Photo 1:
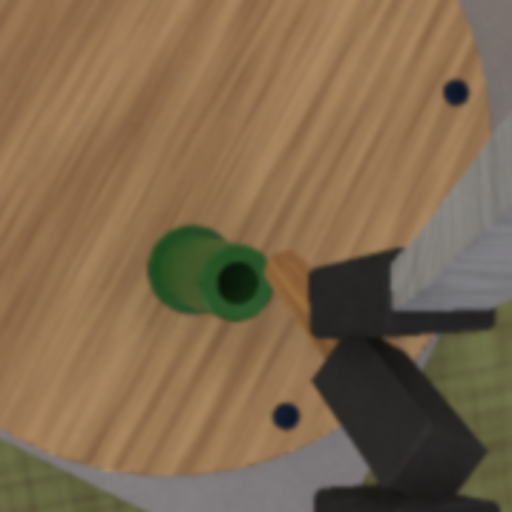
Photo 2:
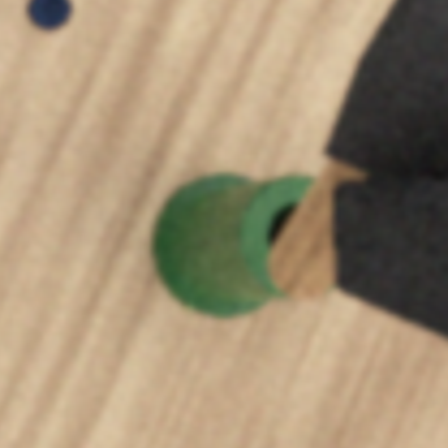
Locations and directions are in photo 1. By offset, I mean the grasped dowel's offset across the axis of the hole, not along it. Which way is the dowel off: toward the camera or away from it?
Away from the camera, 3 mm.
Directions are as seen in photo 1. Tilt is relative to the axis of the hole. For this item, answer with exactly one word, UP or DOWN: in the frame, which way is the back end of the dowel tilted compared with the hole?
DOWN
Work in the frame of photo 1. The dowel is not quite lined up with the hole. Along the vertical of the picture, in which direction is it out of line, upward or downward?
Upward
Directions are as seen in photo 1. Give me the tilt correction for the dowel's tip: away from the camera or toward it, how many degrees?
Away from the camera, 6°
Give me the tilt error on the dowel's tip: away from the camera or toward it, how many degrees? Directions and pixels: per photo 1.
Toward the camera, 6°
